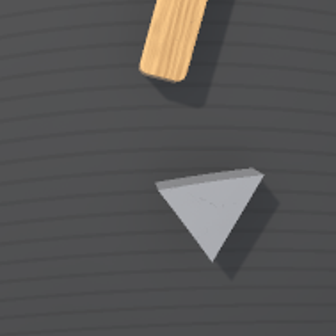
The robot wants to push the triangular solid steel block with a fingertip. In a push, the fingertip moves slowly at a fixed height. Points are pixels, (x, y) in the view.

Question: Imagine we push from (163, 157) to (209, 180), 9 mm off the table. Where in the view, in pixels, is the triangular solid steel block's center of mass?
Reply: (208, 204)

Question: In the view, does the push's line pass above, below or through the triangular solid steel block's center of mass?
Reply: Above it

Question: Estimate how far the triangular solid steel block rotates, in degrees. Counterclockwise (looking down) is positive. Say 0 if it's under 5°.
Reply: -13
